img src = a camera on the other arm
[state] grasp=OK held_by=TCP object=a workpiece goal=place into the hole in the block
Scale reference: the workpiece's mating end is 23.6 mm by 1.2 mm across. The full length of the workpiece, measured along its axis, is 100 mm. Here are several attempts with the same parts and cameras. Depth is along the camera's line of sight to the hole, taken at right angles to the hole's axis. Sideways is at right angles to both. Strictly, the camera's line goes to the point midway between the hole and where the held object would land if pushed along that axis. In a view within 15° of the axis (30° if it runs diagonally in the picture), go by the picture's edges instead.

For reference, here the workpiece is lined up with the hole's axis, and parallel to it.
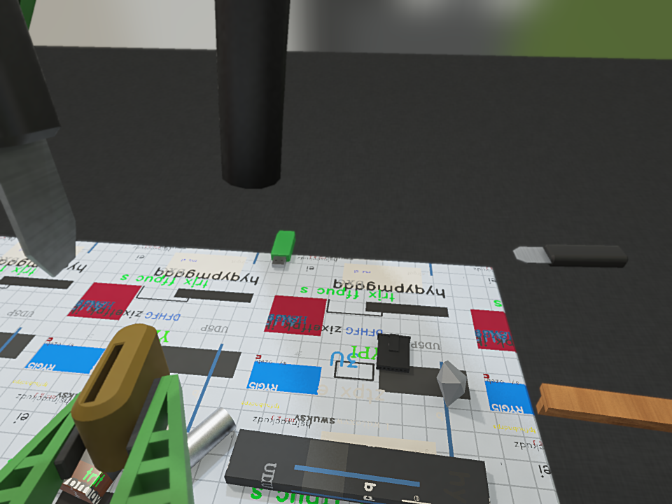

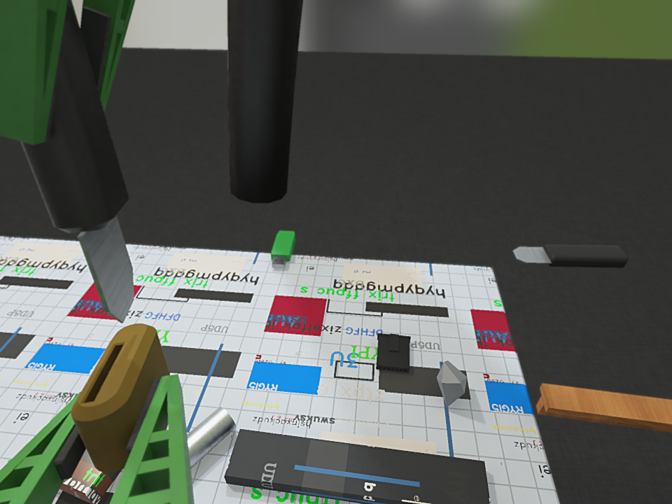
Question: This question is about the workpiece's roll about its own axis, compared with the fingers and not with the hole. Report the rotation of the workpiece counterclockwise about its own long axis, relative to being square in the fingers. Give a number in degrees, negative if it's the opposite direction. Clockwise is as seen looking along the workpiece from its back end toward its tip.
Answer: 0

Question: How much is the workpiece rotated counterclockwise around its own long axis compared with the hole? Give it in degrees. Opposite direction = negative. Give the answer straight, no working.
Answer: 0

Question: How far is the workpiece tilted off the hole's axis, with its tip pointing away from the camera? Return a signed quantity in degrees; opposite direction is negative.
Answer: 6
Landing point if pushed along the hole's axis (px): (137, 339)
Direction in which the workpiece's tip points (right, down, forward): [0.04, 0.88, 0.47]

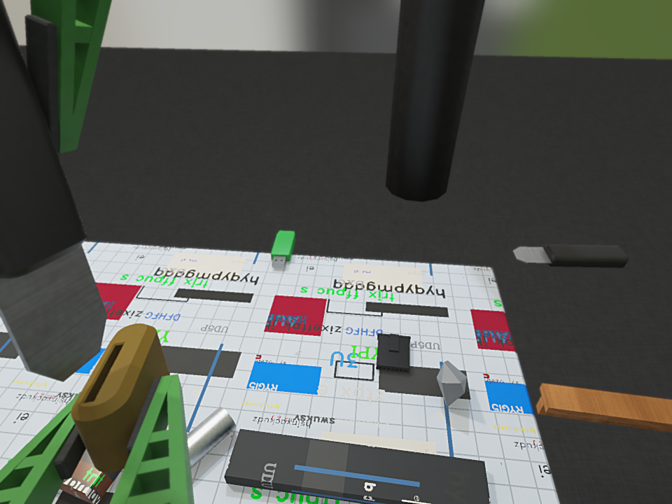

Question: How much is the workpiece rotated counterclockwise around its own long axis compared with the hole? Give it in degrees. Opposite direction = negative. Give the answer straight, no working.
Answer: -24

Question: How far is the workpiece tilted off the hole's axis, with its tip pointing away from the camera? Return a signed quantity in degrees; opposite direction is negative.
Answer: 0

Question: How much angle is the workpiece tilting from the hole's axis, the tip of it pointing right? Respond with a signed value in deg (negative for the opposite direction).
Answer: 0
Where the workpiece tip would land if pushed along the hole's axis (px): (89, 384)
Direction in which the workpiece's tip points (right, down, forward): [0.10, 0.91, 0.39]

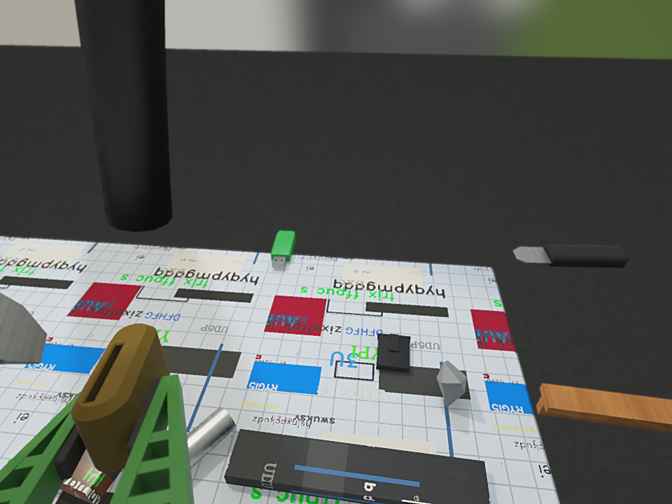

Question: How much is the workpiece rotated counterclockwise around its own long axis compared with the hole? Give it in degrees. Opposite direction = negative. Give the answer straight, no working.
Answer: 14

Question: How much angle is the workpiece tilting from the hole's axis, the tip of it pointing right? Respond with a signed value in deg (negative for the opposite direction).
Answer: 31
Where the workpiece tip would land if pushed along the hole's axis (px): (59, 384)
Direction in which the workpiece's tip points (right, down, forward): [0.51, 0.62, 0.59]

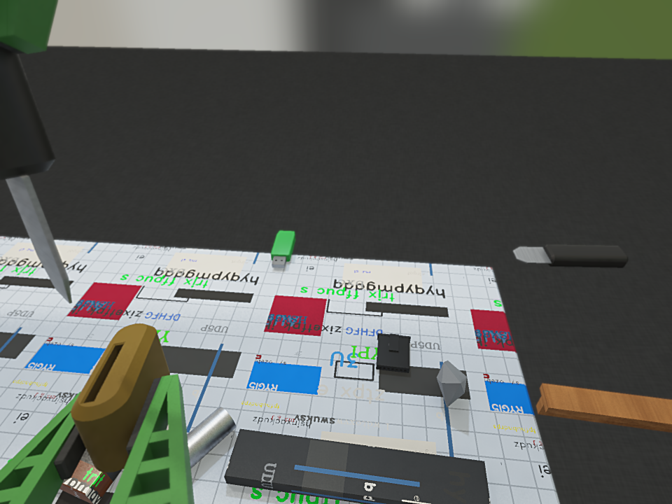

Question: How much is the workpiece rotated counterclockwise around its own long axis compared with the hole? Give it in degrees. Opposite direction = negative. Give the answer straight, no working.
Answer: 36

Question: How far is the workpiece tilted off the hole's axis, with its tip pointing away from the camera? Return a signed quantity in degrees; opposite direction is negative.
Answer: 0

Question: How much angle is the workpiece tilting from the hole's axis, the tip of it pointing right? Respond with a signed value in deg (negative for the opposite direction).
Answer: 0
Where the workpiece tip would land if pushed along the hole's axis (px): (98, 381)
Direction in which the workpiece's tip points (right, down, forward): [0.10, 0.92, 0.39]

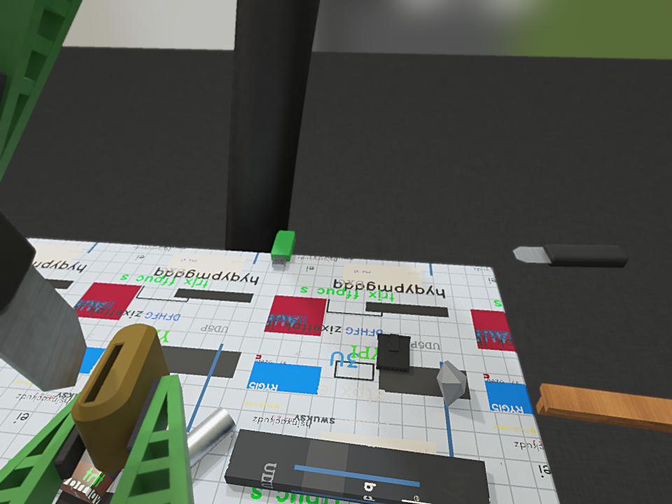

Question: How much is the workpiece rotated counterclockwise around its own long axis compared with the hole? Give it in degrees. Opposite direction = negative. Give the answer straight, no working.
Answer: -1

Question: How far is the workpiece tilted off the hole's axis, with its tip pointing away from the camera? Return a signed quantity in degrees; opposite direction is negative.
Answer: 13

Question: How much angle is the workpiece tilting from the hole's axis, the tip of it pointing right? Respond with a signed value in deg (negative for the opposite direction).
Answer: 15
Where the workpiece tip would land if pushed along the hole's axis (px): (87, 382)
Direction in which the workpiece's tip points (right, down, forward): [0.16, 0.72, 0.67]

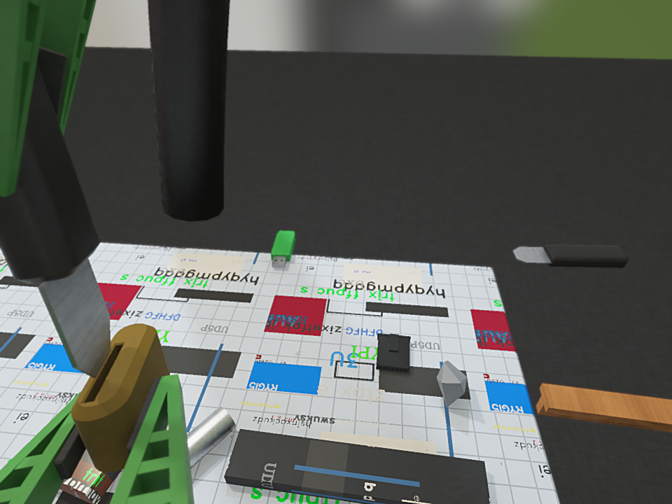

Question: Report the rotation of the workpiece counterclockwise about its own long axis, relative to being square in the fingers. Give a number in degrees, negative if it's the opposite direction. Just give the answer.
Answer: -10

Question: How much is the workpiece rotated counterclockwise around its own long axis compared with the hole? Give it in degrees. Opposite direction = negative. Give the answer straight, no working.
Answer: 0

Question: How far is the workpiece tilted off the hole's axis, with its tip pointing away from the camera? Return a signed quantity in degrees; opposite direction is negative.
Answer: 0

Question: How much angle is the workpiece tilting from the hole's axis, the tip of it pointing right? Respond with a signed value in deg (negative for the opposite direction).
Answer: 0
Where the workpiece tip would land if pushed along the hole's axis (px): (104, 368)
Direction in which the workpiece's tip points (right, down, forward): [0.10, 0.91, 0.40]

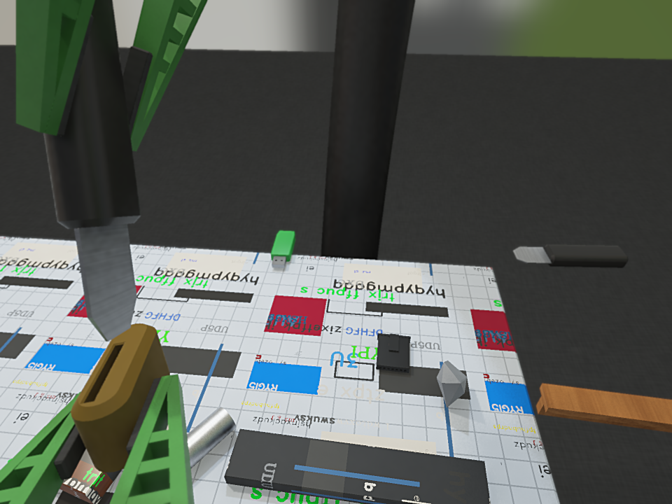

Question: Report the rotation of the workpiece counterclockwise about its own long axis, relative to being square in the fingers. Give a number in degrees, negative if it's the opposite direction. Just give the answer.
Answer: 6

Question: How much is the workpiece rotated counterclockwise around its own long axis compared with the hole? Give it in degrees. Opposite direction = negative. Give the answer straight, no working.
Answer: -8

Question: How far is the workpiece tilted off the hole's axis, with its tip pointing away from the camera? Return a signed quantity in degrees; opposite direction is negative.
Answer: -13

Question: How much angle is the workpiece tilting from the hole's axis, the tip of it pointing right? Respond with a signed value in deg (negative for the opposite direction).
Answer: -10
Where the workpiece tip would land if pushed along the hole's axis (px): (127, 359)
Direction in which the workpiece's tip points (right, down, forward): [0.08, 0.99, 0.12]
